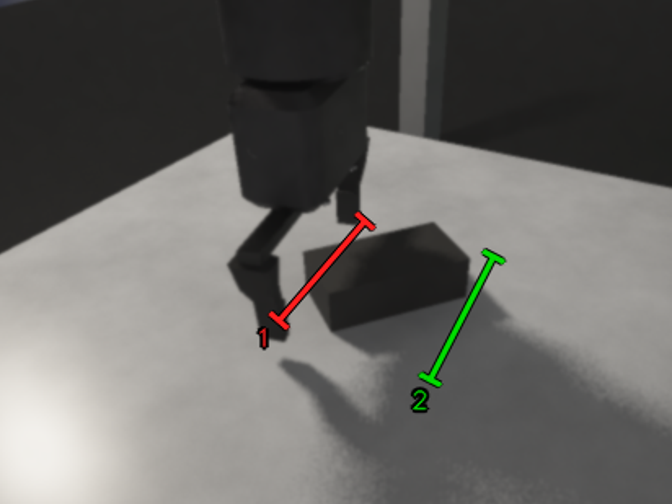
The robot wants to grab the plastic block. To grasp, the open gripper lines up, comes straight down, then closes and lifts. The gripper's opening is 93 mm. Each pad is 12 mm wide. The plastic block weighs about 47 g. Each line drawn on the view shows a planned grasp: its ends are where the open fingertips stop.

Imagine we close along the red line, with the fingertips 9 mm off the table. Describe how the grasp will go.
It slips out as the fingers close.
